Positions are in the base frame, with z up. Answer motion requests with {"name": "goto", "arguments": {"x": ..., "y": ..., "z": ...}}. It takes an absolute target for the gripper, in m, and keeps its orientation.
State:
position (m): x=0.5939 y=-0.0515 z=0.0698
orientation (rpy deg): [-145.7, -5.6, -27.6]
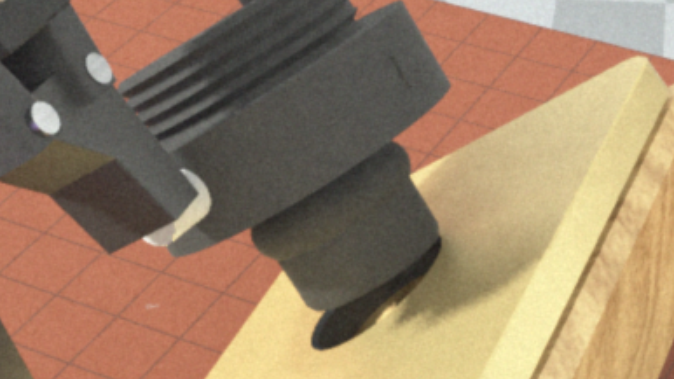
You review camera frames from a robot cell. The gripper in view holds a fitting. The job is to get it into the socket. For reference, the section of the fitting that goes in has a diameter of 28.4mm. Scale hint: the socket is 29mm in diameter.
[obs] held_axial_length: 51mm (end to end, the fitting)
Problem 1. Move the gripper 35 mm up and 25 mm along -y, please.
{"name": "goto", "arguments": {"x": 0.5939, "y": -0.0765, "z": 0.1048}}
